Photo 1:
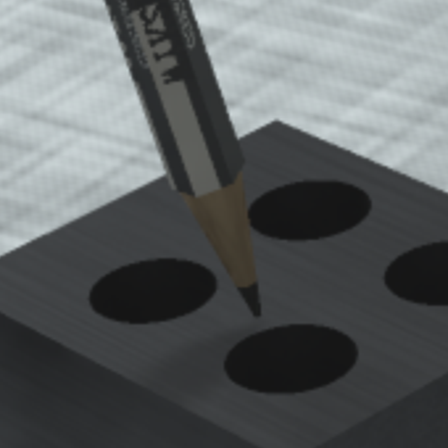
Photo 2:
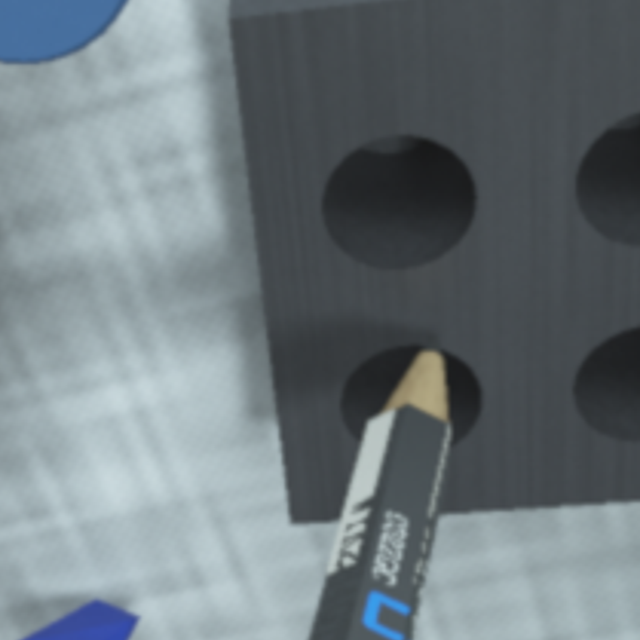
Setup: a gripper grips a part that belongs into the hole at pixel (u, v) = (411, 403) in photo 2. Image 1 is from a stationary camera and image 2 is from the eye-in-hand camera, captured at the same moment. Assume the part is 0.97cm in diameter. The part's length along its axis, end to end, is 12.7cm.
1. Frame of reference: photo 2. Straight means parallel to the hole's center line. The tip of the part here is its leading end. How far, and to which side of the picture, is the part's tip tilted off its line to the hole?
9° to the right
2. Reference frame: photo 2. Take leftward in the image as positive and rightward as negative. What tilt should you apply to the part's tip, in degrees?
9°
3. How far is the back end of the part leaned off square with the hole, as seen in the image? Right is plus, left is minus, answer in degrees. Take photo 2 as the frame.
-9°
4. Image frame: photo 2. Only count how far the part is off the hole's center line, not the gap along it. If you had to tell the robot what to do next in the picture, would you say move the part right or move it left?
I'd say move it left.
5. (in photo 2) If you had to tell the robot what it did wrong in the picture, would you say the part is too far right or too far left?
I'd say it's too far right.
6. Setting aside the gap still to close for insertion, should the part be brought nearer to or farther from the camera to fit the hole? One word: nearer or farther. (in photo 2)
farther
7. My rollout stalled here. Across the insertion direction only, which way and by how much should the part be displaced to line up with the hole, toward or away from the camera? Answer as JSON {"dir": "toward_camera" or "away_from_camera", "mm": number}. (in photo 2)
{"dir": "away_from_camera", "mm": 9.7}
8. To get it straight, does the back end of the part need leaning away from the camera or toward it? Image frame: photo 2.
Away from the camera
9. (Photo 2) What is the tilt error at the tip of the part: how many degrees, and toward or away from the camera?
5° away from the camera
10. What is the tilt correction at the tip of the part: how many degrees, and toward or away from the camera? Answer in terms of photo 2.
5° toward the camera
